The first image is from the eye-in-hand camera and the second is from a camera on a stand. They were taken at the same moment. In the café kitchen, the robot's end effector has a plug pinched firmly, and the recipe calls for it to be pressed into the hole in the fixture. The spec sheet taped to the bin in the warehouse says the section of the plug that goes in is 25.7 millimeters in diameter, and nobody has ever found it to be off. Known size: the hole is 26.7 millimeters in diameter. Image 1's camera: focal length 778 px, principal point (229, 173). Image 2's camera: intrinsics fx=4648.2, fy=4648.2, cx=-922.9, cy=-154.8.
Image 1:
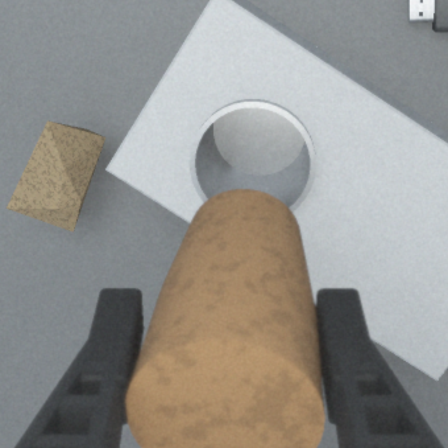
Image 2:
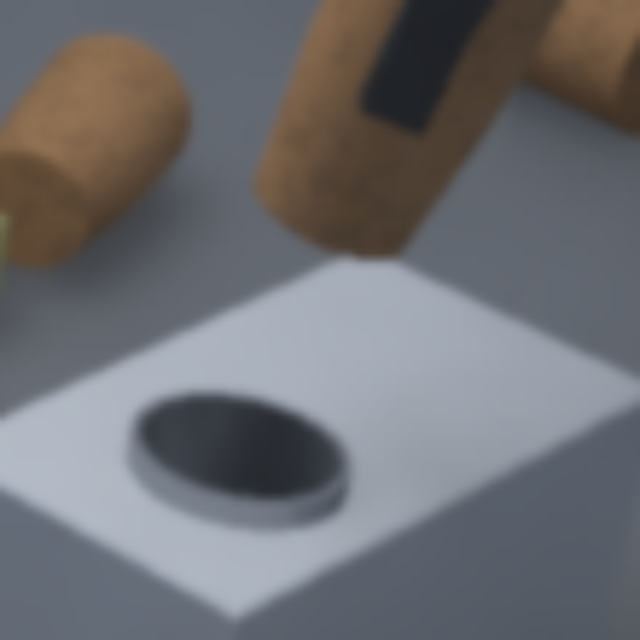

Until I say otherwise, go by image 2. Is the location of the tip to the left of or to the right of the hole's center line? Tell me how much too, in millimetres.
Right, 5.7 mm
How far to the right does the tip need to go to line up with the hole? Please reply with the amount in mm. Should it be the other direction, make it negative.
-5.7
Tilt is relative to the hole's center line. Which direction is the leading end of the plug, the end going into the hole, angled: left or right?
left
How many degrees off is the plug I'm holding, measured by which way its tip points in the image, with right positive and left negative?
-15°
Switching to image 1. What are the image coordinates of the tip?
(244, 237)
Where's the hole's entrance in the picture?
(252, 164)
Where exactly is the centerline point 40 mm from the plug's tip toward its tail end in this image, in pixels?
(227, 391)
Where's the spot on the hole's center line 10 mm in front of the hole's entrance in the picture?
(250, 174)
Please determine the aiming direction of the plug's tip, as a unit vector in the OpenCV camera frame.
[0.08, -0.47, 0.88]
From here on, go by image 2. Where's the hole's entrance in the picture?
(240, 446)
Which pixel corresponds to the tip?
(328, 213)
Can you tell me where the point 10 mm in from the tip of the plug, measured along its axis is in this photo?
(361, 151)
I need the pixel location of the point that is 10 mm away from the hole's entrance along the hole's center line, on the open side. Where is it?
(252, 381)
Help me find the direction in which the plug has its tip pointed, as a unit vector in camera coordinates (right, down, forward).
[-0.29, 0.84, 0.46]
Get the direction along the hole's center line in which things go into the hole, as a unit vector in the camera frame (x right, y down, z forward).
[-0.05, 0.91, 0.41]
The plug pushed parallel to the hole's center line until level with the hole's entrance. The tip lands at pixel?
(284, 453)
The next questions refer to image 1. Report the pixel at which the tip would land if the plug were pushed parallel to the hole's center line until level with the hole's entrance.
(253, 188)
